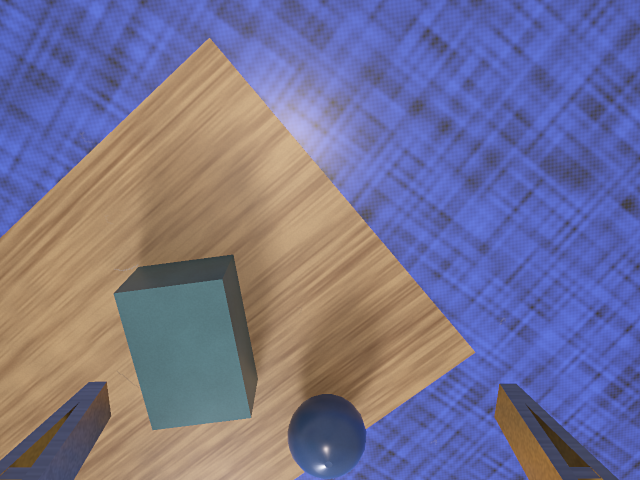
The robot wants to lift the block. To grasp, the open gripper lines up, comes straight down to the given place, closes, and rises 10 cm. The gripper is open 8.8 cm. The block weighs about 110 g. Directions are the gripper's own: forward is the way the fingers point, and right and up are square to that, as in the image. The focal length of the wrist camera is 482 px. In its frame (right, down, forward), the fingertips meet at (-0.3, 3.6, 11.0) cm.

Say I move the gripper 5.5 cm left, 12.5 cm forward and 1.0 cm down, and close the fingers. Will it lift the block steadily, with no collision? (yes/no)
no

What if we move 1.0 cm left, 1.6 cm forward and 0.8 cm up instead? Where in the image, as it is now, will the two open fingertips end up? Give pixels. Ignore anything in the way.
(91, 330) and (439, 332)
